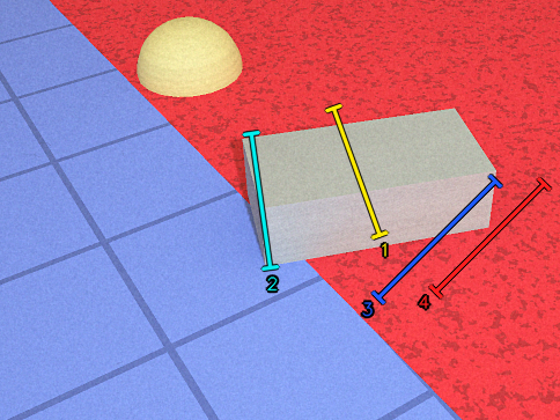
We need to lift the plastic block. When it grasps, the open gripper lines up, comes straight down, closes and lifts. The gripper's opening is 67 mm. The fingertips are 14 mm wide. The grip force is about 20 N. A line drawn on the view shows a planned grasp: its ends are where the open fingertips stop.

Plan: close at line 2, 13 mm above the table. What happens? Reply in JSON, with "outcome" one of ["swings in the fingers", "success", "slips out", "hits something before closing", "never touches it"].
{"outcome": "success"}
